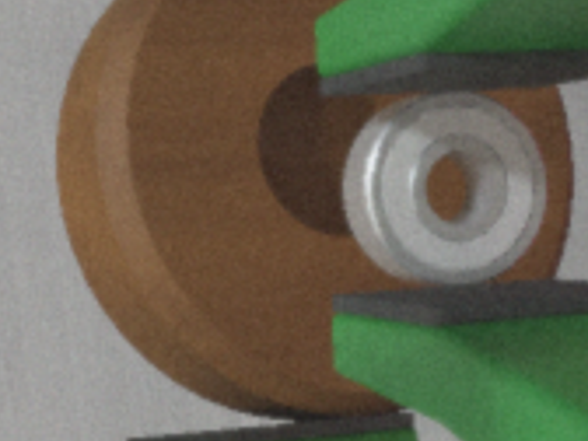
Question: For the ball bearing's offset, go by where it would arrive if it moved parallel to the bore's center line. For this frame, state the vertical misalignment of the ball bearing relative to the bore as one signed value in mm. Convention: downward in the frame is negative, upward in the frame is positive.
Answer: -6.9 mm
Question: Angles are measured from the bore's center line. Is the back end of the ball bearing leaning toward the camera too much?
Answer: Yes
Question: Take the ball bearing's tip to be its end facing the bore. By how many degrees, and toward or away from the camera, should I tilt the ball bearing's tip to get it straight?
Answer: 9 degrees, toward the camera.
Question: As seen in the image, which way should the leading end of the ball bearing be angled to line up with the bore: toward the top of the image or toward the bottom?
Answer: bottom
